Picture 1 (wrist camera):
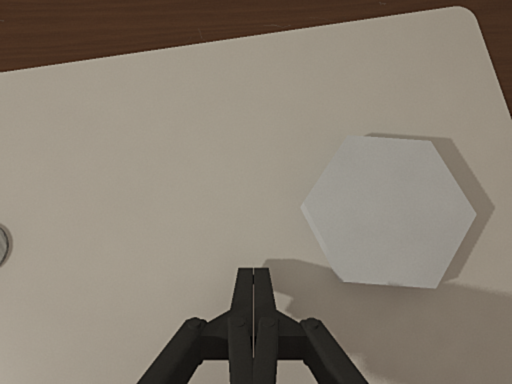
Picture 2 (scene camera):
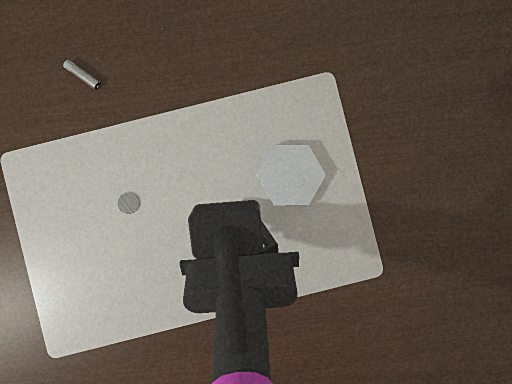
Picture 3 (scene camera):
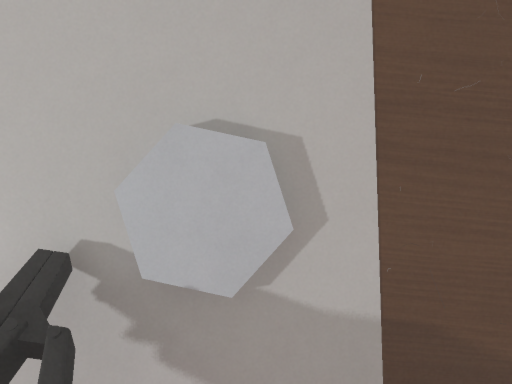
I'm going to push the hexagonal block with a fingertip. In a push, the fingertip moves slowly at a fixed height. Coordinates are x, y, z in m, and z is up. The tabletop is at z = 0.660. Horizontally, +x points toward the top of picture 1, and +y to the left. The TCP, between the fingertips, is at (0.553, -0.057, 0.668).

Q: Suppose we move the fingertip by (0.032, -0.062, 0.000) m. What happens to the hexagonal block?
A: It slides along with almost no turn.

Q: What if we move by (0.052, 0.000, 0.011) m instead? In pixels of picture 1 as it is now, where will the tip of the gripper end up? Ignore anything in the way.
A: (253, 157)

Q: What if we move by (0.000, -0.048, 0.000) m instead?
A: (363, 277)

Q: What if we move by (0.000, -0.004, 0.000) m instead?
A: (263, 277)

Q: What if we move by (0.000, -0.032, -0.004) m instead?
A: (324, 278)
